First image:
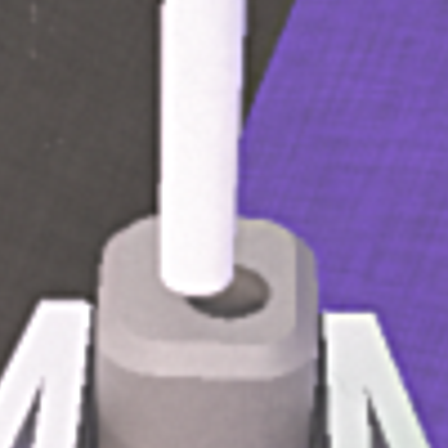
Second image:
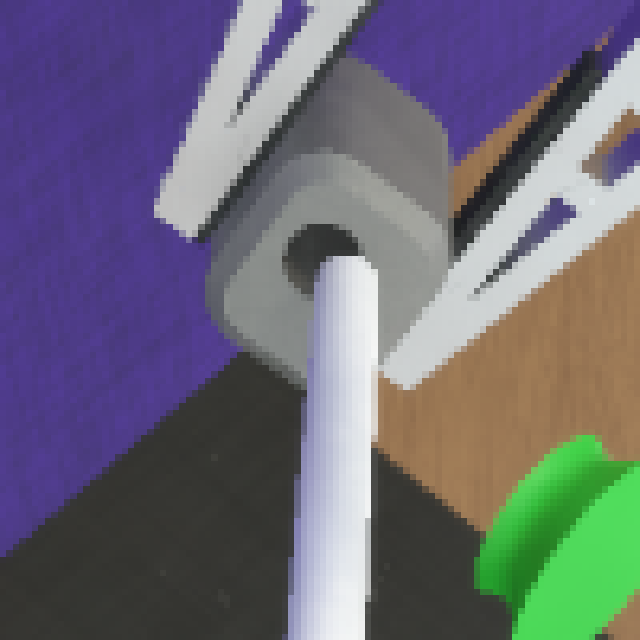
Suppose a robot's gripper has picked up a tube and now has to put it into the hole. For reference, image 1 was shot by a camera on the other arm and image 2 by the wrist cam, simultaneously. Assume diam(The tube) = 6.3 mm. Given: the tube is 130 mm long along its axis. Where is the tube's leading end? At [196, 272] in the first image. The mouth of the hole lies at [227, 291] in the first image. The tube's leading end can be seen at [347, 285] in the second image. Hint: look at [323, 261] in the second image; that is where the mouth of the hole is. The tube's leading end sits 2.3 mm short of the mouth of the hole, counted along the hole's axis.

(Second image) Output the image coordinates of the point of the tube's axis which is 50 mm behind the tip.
[331, 541]
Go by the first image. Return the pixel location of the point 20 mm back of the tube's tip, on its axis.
[202, 77]
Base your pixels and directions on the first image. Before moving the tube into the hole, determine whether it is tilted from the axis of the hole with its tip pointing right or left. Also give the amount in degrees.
0°
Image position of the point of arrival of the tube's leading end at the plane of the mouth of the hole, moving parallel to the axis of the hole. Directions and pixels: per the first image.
[196, 292]
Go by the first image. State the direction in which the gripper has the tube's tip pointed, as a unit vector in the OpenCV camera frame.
[-0.05, 0.73, 0.68]
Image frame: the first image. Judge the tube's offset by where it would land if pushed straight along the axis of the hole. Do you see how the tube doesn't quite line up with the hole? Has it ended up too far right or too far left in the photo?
It's ended up too far left.
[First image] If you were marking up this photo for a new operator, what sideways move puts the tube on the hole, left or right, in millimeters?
Right, 3 mm
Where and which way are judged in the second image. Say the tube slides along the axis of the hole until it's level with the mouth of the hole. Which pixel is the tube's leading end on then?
[347, 275]
